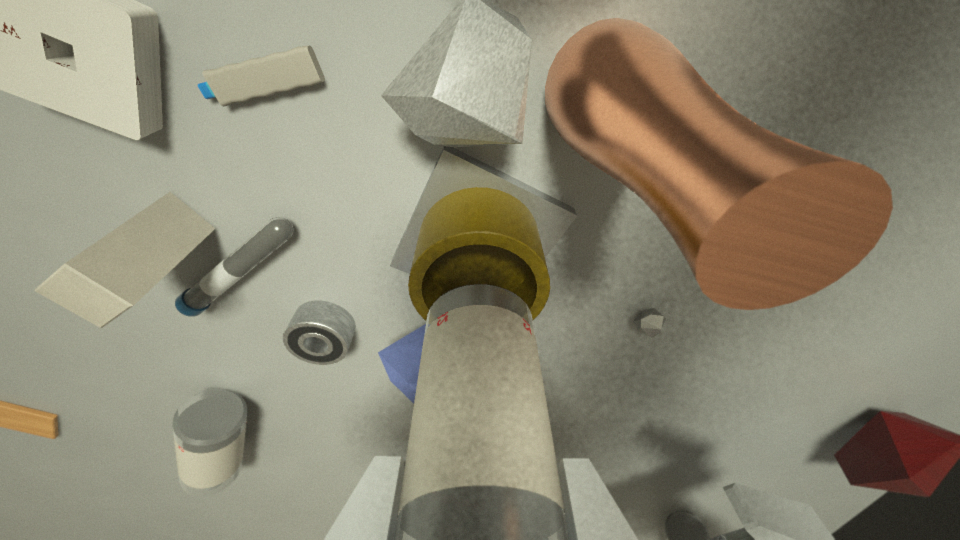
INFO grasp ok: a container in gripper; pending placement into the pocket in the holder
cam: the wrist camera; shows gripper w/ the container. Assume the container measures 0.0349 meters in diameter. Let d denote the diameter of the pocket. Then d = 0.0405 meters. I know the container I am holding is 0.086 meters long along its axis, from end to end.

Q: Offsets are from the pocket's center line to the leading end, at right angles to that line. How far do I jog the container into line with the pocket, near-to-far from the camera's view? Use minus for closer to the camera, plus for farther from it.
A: -3.5 mm
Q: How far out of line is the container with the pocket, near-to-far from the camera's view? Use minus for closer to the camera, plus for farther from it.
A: +3.5 mm
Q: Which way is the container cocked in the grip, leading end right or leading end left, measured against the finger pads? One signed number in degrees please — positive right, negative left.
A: 0
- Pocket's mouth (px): [479, 292]
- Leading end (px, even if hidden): [479, 320]
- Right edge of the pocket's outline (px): [536, 292]
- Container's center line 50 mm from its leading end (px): [480, 476]
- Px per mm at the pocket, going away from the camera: 2.2
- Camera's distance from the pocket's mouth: 13.2 cm
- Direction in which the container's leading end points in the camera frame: [-0.01, -0.61, 0.79]
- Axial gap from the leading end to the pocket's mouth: 10.5 mm
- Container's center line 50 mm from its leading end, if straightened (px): [480, 476]
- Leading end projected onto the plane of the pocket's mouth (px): [479, 299]
